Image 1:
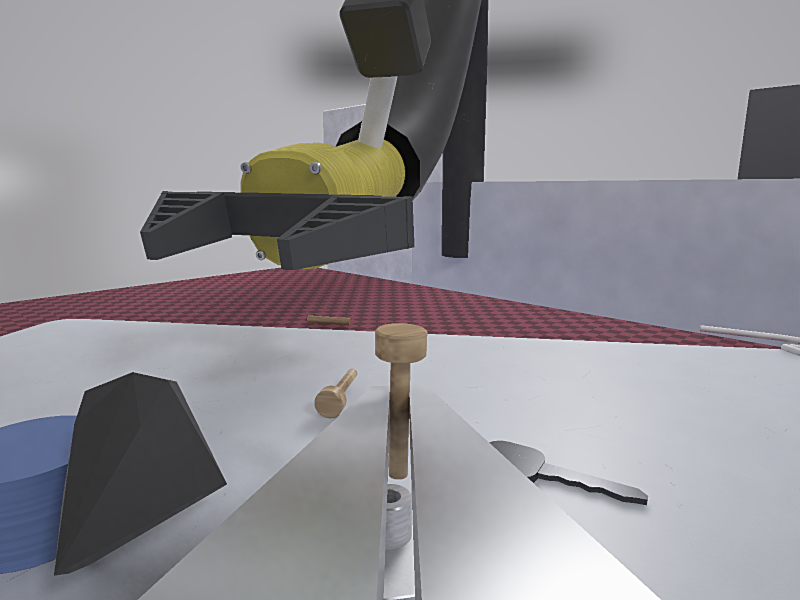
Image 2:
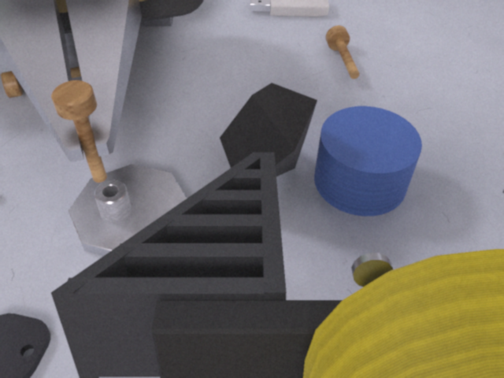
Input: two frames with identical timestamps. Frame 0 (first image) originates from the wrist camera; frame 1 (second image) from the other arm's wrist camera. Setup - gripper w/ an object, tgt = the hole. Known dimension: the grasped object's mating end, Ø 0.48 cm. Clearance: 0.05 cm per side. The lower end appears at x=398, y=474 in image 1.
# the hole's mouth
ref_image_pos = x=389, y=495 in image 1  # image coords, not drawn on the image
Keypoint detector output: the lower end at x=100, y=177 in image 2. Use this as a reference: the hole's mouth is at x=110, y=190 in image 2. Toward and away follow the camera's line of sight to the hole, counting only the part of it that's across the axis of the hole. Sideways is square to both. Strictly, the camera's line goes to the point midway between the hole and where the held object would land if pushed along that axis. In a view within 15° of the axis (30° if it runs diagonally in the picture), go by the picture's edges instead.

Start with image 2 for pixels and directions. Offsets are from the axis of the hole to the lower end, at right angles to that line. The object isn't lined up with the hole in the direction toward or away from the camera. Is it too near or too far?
Too far
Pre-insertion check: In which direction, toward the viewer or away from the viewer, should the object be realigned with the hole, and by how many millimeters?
Toward the viewer, 1.2 mm
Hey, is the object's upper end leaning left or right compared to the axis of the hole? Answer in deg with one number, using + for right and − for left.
-1
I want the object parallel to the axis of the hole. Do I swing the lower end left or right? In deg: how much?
1° left
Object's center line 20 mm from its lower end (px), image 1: x=399, y=398
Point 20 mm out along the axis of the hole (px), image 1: x=389, y=422
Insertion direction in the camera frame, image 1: [0.00, 0.98, 0.21]
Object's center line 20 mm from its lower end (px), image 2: x=86, y=134
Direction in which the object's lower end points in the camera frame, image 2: [0.00, 0.67, 0.74]
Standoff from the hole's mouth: 6.6 mm
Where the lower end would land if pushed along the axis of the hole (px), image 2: x=103, y=190
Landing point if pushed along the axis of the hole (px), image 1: x=398, y=498
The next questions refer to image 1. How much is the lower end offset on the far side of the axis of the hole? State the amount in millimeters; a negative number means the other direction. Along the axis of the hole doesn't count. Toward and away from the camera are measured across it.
-1.1
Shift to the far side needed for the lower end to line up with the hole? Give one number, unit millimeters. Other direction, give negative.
+1.1
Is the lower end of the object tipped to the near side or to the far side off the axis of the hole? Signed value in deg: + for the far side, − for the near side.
0
